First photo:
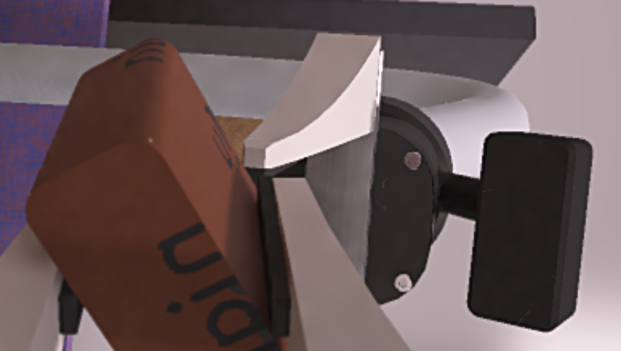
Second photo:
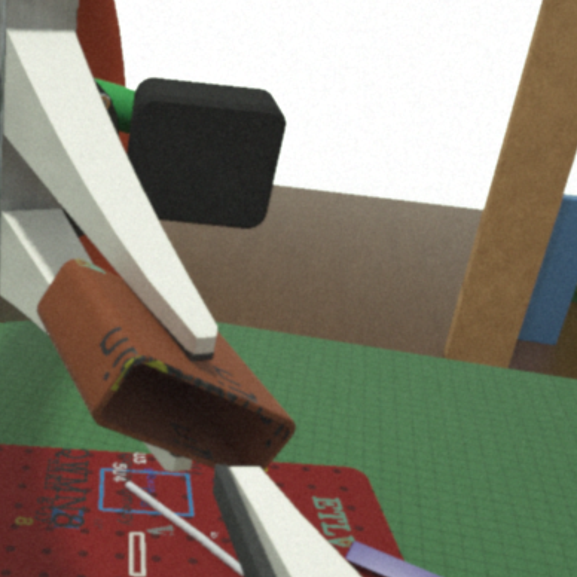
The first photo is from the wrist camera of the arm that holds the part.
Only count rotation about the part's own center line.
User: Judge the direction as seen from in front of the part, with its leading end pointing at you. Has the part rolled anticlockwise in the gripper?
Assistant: no
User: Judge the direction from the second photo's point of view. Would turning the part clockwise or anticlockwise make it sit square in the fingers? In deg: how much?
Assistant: anticlockwise, 29°
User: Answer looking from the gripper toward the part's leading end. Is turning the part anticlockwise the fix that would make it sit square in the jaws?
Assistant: no
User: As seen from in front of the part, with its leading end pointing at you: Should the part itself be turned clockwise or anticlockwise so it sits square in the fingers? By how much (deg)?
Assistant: anticlockwise, 29°
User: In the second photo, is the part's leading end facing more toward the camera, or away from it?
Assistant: toward
